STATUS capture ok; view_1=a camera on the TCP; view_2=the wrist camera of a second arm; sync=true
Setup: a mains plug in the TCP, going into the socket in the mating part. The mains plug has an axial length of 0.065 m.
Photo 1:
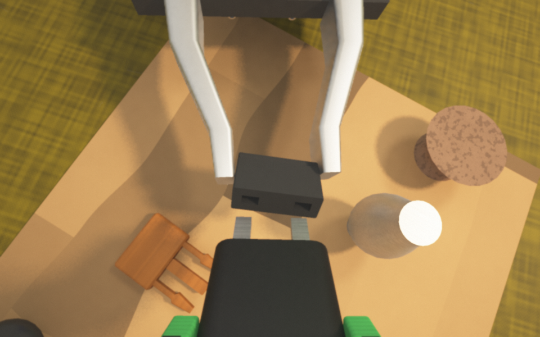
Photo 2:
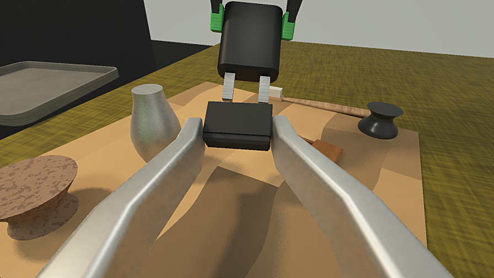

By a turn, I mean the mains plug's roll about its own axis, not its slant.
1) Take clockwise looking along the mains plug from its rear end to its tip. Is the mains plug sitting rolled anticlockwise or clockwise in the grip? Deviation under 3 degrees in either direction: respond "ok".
ok
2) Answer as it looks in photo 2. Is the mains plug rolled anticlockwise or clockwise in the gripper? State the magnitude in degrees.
Anticlockwise, 2 degrees
